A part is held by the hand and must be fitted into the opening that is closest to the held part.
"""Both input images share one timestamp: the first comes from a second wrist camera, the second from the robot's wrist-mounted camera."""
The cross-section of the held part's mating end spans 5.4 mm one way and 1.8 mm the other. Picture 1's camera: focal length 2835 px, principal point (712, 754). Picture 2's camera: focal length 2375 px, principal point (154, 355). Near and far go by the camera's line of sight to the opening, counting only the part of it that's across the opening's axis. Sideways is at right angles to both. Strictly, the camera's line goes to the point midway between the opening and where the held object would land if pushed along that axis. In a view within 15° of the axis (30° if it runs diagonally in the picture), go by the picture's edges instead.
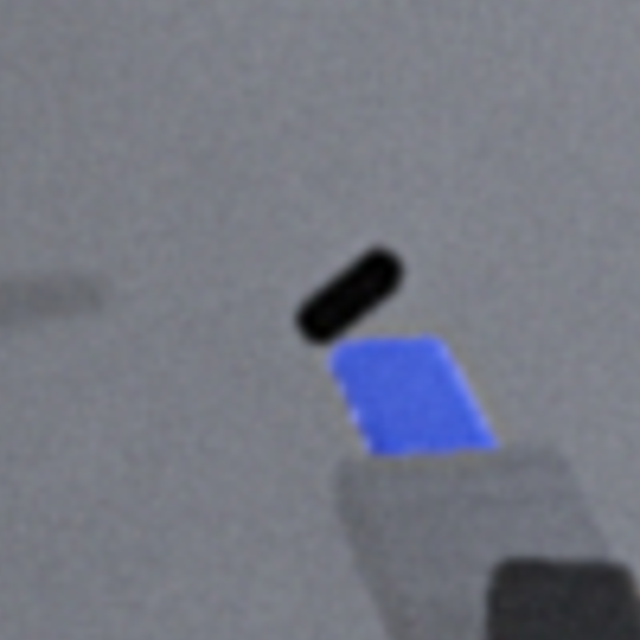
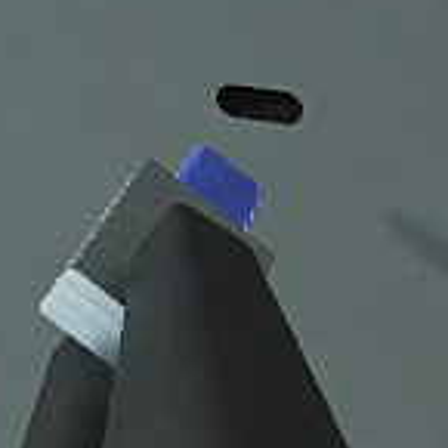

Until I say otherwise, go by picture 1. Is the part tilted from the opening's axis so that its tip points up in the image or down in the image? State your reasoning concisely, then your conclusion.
Tip at (386, 356)
10 mm back along its center line: (444, 472)
If it were straight, that would be at (443, 397)
The difference has a component of 78.5 px down in the image
At about 23.2 px/mm, that's 78.5 / 23.2 = 3.4 mm
Its back end leans asin(3.4 / 10) = 20° that way, so its tip points up in the image
Final answer: up
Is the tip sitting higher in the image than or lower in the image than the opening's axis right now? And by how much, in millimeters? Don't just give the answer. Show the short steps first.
Tip at (386, 356), opening at (350, 296)
Gap along the axis ≈ 9.9 mm
Pushed straight in, it lands at (338, 320)
Its miss has a component of 23.4 px down in the image
Scale that way ≈ 20.66 px/mm
Offset = 23.4 / 20.66 = 1.1 mm
Final answer: lower, 1.1 mm
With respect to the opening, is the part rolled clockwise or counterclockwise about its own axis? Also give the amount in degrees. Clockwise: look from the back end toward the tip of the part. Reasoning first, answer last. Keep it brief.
Across its tip, its midline runs from (329, 359) to (443, 352)
Matched to the opening, that would run from (338, 389) to (435, 322)
So it's rolled about 36° clockwise
Final answer: clockwise, 36 degrees
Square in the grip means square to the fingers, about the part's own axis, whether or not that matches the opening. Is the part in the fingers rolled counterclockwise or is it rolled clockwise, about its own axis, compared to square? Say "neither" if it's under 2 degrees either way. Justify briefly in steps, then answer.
Across its tip, its midline runs from (329, 359) to (443, 352)
Square in the fingers, that would run from (329, 359) to (443, 352)
So it's rolled about 0°
Final answer: neither
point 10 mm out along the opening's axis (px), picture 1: (400, 330)
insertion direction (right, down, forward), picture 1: [-0.34, -0.30, 0.89]
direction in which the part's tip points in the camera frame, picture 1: [-0.33, -0.60, 0.73]
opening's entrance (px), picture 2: (259, 104)
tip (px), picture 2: (225, 175)
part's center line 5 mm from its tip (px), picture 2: (212, 197)
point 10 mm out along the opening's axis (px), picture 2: (207, 181)
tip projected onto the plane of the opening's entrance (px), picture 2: (275, 99)
